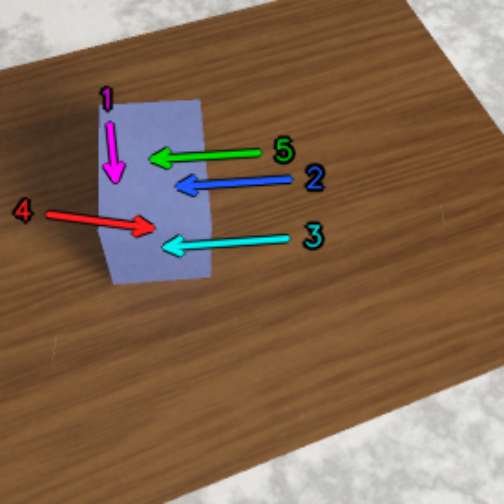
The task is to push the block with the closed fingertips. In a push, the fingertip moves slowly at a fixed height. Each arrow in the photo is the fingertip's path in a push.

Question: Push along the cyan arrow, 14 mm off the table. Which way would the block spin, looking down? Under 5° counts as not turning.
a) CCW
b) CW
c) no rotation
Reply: b

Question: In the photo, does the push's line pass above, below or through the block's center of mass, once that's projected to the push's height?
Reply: Below it

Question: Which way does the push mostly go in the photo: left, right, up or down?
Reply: left

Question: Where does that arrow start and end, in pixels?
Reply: From [287, 238] to [166, 247]
